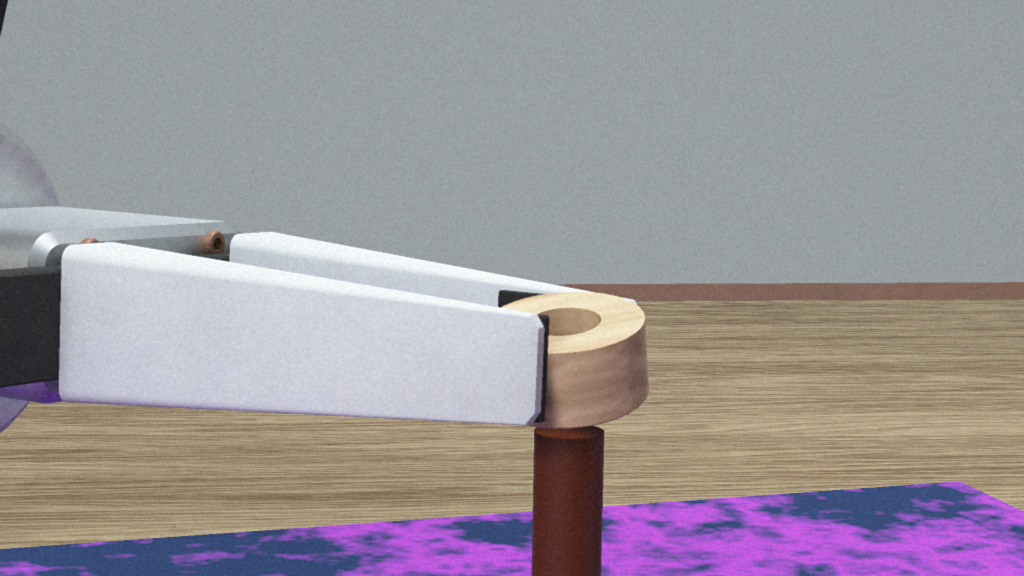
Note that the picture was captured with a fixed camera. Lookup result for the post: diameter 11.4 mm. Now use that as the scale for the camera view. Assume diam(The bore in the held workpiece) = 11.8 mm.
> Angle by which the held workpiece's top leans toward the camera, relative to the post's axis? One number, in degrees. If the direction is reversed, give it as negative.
12
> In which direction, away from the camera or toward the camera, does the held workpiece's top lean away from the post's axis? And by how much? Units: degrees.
12° toward
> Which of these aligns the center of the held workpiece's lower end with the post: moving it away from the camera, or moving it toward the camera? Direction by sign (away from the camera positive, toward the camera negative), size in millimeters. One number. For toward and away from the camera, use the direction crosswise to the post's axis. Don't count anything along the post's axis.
0.1
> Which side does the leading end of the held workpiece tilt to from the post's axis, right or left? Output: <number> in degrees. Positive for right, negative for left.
5
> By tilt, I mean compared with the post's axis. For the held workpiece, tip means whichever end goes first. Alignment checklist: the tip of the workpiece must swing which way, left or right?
left
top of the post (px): [569, 430]
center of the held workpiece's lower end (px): [569, 395]
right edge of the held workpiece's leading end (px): [648, 391]
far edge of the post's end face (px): [569, 423]
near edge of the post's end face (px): [569, 438]
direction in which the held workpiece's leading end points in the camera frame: [0.07, 0.93, 0.36]
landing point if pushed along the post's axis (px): [568, 430]
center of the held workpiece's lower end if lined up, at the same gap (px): [570, 395]
